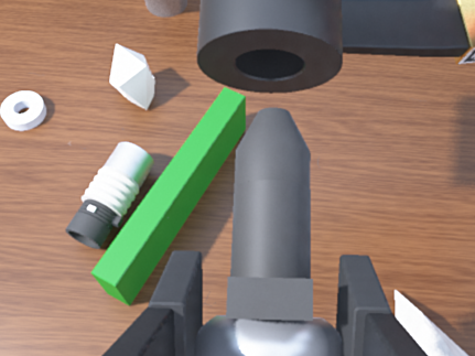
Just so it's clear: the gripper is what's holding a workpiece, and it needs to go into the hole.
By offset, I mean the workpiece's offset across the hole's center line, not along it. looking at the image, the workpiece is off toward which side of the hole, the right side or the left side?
the right side

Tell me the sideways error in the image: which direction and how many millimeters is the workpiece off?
Right, 2 mm

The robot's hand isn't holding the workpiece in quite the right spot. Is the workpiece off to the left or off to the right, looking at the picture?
It's off to the right.

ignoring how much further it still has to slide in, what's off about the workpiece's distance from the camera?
it's too close

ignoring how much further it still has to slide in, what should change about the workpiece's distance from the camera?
make it farther
